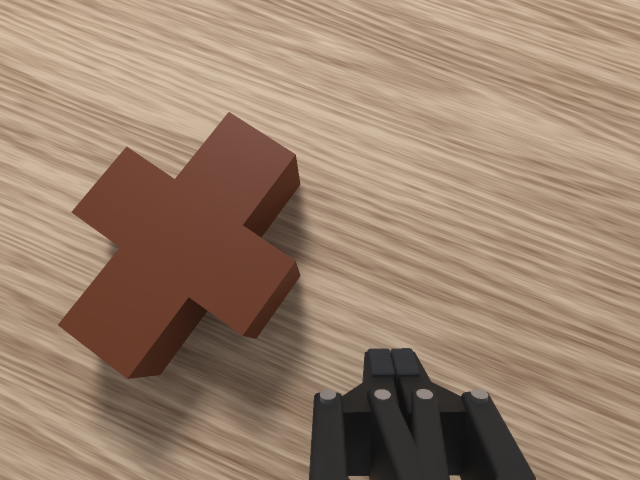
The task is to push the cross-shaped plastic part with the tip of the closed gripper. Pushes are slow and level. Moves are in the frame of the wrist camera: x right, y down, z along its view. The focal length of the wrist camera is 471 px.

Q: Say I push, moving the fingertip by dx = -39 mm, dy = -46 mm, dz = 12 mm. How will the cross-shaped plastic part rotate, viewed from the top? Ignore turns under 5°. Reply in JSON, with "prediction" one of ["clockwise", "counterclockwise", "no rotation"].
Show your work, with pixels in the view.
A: The push goes from [388, 379] to [276, 243].
In the view, it goes mostly up.
The center of mass is at [193, 246].
The push's line passes right of the center of mass.
Pushing up, right of the center of mass, turns it counterclockwise.
Answer: {"prediction": "counterclockwise"}

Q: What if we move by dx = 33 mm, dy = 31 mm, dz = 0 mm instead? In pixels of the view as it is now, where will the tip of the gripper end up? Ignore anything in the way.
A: [484, 470]
